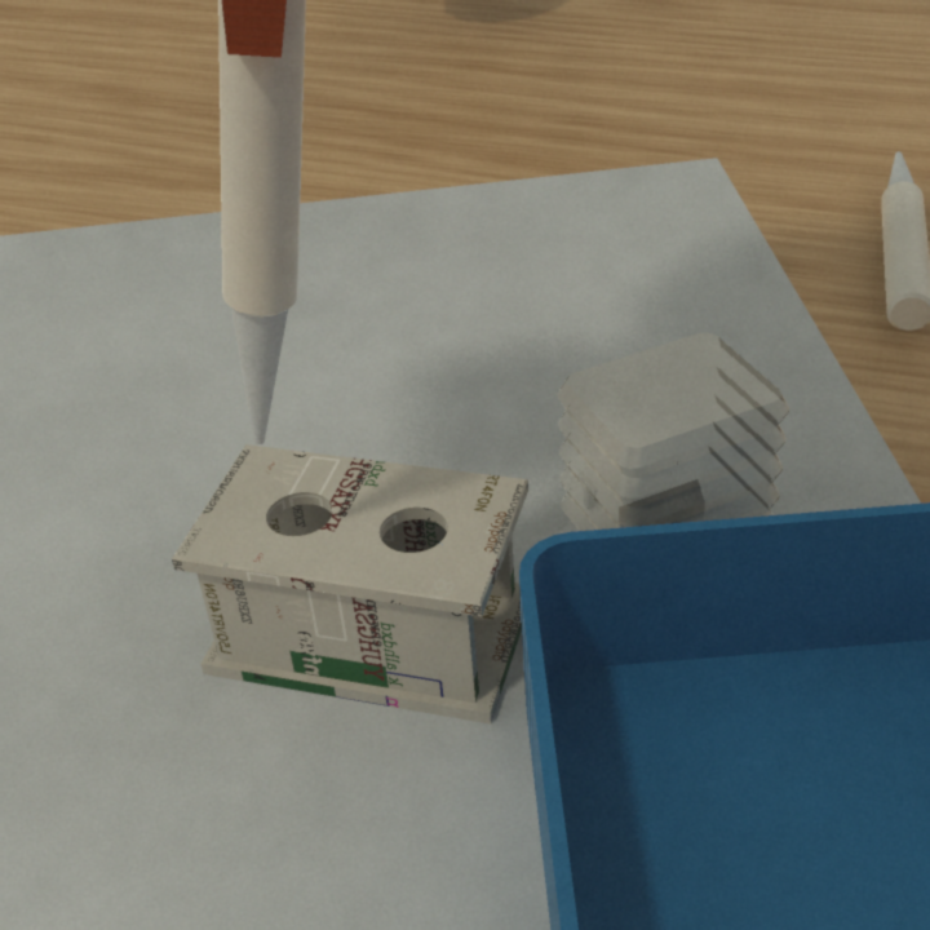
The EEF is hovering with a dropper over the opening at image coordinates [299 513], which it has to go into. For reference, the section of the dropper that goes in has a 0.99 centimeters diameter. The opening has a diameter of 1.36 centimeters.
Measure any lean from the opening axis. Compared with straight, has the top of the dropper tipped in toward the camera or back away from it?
It has tipped 3.2 degrees in toward the camera.

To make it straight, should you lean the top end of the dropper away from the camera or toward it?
away

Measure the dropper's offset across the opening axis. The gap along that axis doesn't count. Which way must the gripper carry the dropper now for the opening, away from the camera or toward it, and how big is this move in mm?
Away from the camera, 11.6 mm.

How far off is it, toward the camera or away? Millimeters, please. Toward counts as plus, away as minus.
+11.6 mm

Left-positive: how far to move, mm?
-4.8 mm

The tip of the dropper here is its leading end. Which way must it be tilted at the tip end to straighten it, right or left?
right

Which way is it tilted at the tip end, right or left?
left

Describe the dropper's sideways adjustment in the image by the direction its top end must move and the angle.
Left, 9.3°
